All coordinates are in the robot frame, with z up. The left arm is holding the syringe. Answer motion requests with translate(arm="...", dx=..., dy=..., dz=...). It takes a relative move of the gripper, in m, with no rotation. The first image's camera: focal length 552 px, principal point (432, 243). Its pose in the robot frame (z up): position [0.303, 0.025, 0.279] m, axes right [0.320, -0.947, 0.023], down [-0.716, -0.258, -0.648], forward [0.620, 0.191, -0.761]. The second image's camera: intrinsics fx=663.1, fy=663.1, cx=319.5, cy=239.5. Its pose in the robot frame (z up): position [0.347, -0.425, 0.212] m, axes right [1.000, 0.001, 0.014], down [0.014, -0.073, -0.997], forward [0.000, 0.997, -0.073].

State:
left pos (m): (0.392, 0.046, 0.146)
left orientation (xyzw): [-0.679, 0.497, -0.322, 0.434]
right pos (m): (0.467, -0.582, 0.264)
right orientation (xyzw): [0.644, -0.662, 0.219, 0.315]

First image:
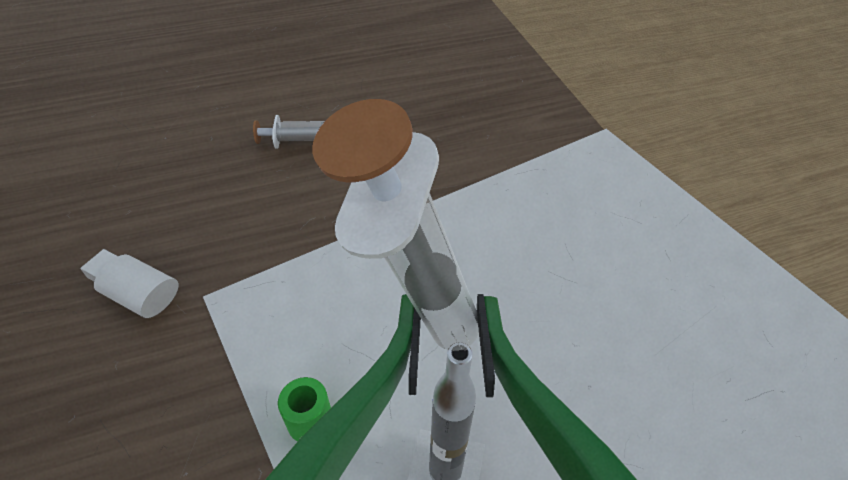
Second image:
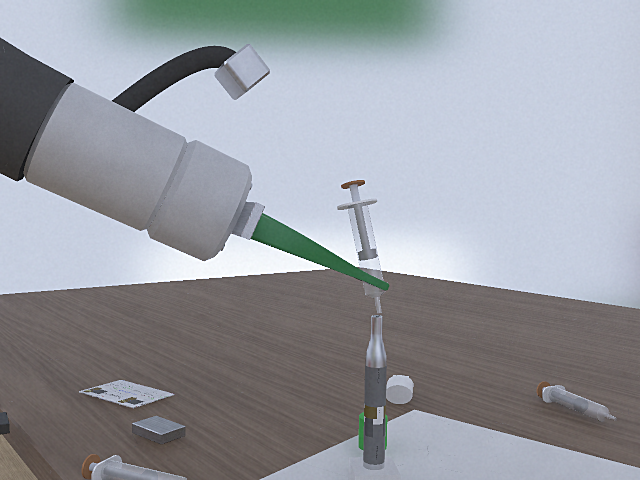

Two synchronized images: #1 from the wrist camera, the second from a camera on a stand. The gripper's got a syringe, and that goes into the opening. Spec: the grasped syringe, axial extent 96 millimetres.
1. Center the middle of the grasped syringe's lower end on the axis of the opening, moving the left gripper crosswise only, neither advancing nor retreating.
translate(arm="left", dx=-0.002, dy=0.001, dz=0.000)
